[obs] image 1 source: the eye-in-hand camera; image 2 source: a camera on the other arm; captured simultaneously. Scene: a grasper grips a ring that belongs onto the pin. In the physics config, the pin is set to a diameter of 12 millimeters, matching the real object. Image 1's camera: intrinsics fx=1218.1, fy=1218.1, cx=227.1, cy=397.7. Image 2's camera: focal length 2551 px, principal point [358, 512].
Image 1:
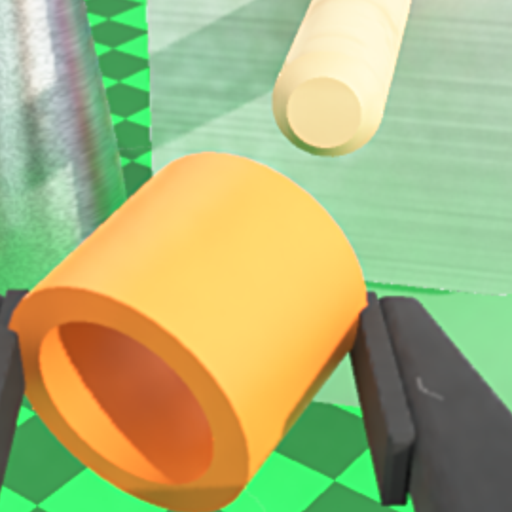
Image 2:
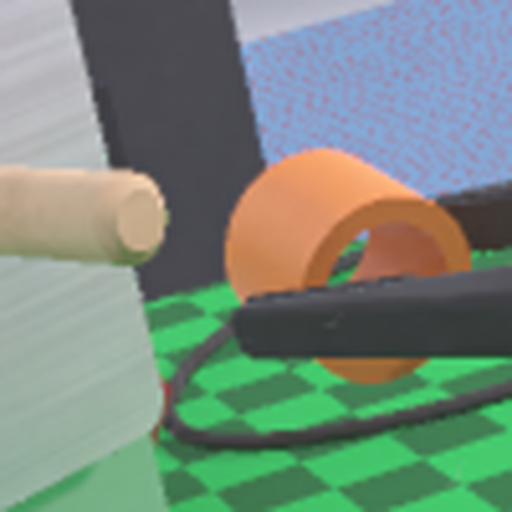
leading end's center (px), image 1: [251, 265]
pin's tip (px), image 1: [324, 113]
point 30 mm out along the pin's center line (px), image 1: [275, 254]
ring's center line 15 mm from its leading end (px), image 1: [154, 373]
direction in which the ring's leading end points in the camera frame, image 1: [0.52, -0.63, 0.58]
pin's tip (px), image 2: [141, 220]
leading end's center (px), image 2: [308, 239]
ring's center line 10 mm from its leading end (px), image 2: [348, 266]
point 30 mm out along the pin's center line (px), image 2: [307, 231]
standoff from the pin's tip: 31.7 mm
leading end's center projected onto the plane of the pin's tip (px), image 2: [131, 227]
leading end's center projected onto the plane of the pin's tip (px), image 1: [307, 114]
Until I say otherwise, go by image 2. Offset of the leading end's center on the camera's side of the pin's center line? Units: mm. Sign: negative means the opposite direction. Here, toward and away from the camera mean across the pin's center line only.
1.5
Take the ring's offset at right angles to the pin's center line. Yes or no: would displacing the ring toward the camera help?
No
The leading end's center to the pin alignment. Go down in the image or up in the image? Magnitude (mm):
up, 1.0 mm
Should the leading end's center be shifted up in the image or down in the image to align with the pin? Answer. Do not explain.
up
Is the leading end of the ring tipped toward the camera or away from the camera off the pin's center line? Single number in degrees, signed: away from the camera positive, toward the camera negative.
15
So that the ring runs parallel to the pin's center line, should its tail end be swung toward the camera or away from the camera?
away
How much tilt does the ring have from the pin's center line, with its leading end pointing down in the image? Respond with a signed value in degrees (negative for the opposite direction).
-15
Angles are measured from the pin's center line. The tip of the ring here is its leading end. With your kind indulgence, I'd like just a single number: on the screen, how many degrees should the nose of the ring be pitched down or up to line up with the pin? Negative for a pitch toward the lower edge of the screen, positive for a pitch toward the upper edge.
-15°
